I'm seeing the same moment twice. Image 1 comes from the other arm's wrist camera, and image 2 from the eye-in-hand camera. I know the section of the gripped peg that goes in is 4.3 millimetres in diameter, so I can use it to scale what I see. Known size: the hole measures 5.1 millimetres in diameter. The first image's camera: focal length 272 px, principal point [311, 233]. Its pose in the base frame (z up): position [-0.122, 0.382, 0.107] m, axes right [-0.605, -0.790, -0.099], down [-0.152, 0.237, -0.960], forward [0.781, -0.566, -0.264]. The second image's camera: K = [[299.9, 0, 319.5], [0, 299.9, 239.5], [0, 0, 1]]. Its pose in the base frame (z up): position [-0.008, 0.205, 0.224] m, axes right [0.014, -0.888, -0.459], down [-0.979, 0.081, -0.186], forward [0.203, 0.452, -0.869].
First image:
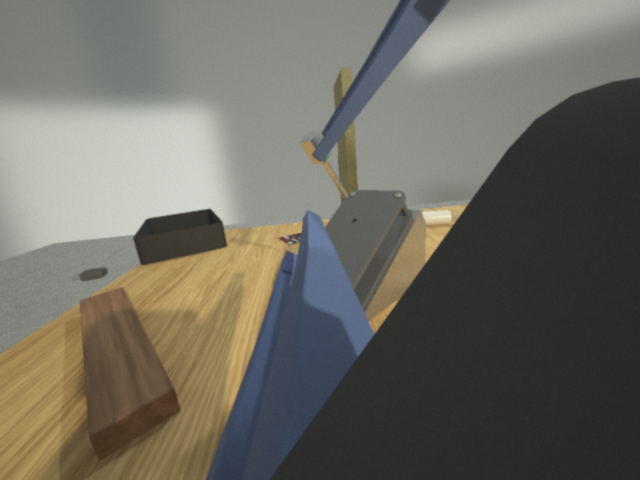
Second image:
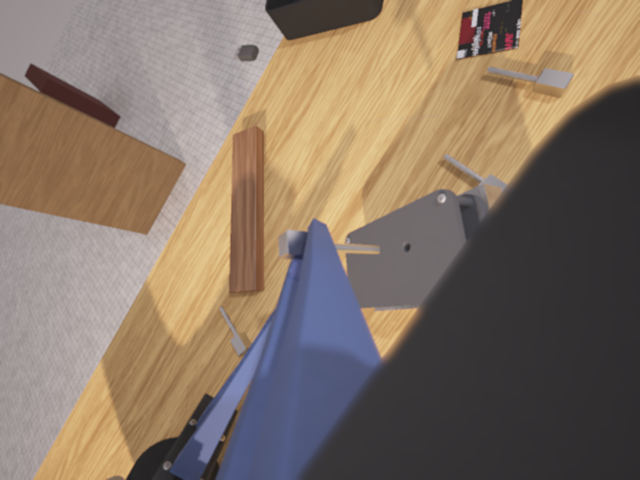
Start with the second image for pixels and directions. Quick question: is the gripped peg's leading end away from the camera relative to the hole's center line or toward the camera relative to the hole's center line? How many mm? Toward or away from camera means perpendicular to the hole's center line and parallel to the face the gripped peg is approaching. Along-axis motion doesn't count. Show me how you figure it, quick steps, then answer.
The second image: tip at [378, 250], hole at [406, 247]
The first image: tip at [345, 196], hole at [353, 220]
Let g be the gap along the axis, d the offset away from the second image's camera, and s the offset downward in the second image
s ≈ 2.4 mm
In the second image it looks 13.4 mm out along the axis: 0.72 g + 0.69 d - 0.01 s = 13.4
In the first image it looks 17.2 mm out along the axis: 0.79 g - 0.24 d - 0.57 s = 17.2
Solving: g = 22.3 mm, d = -3.9 mm
Answer: Toward, 3.9 mm
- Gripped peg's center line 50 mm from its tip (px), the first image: [309, 137]
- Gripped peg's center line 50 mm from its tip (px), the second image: [284, 244]
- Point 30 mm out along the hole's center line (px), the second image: [361, 244]
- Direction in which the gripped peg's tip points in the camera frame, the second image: [0.89, 0.06, 0.46]
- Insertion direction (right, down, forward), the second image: [0.88, 0.06, 0.47]
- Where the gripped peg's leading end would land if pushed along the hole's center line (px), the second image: [411, 251]
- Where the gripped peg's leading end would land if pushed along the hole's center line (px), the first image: [358, 218]
